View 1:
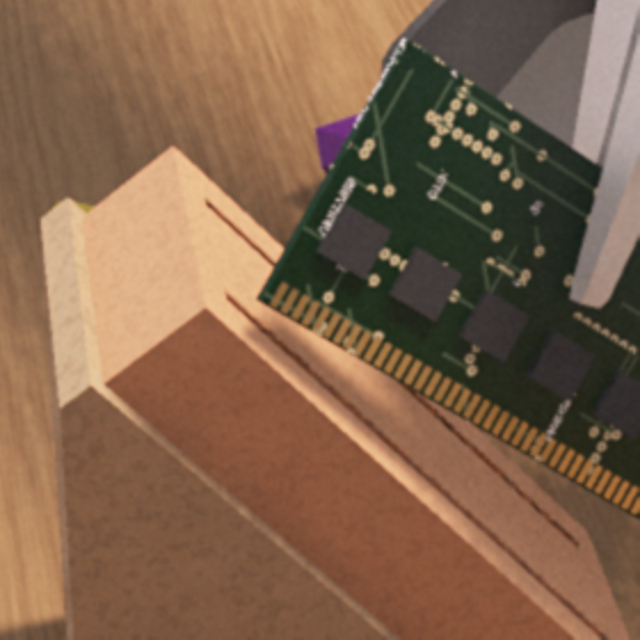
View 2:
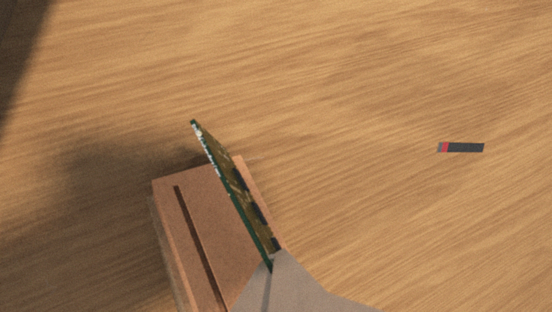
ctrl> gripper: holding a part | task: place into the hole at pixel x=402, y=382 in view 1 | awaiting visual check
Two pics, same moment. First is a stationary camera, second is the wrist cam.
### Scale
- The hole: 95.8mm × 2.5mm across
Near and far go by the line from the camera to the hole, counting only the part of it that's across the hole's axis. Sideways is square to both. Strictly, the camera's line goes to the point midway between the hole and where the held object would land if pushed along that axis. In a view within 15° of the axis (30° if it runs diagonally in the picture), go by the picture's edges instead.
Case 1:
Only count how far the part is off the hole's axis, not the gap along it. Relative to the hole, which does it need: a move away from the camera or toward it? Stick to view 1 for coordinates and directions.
away
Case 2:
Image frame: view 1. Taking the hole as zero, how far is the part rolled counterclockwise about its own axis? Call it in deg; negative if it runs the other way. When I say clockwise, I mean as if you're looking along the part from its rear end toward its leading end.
4
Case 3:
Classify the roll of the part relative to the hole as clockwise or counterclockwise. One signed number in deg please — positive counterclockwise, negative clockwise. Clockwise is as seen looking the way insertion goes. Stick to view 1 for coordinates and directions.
4
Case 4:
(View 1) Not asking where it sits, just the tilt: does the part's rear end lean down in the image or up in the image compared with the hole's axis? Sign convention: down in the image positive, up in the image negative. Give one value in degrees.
-25
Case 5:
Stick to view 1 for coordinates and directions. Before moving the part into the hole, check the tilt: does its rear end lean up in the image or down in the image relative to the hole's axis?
Up
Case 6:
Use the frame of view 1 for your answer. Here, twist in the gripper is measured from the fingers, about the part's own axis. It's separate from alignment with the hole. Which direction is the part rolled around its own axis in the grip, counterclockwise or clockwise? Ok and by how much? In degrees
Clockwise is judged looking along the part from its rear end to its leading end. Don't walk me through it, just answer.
Counterclockwise, 1°
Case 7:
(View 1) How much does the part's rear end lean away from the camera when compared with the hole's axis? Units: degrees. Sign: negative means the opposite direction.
15
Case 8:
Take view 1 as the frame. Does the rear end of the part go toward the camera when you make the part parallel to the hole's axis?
Yes
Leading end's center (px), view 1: (497, 438)
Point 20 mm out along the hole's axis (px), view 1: (505, 310)
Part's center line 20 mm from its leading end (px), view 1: (564, 319)
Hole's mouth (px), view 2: (216, 289)
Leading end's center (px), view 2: (283, 256)
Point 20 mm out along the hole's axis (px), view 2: (220, 272)
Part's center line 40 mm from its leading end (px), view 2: (268, 261)
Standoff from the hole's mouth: 12.2 mm
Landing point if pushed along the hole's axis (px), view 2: (277, 266)
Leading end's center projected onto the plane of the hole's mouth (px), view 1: (430, 483)
